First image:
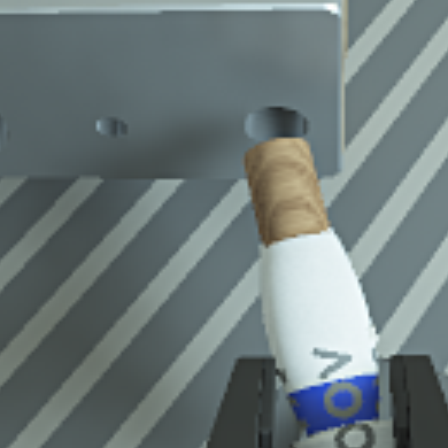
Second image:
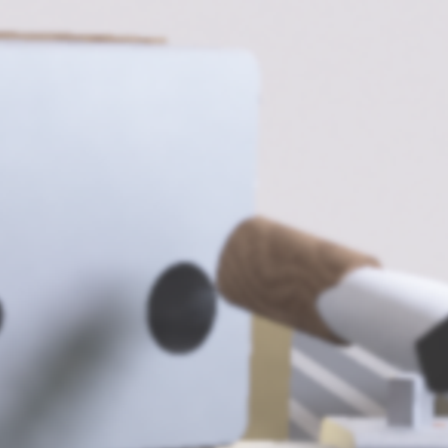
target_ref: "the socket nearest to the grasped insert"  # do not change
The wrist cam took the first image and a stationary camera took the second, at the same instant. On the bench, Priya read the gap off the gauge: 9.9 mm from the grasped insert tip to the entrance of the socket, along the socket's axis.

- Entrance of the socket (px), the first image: (276, 126)
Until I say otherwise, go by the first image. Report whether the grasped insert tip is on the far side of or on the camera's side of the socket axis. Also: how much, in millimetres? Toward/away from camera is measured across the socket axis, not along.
7 mm to the camera's side
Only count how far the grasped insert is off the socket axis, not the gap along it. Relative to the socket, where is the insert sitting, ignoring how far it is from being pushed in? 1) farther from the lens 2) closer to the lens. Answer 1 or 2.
2
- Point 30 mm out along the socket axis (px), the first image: (272, 278)
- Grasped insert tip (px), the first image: (275, 151)
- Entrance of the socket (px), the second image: (182, 308)
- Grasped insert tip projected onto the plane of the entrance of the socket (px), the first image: (277, 103)
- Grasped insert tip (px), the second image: (242, 259)
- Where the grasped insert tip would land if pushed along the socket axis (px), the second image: (186, 252)
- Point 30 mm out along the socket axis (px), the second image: (357, 333)
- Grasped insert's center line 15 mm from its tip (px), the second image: (347, 298)
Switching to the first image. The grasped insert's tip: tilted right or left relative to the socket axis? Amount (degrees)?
14 degrees left
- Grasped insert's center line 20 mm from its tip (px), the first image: (303, 266)
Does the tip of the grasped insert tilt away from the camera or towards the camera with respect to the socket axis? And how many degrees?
12 degrees towards
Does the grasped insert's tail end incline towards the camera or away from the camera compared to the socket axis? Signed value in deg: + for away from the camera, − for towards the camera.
12
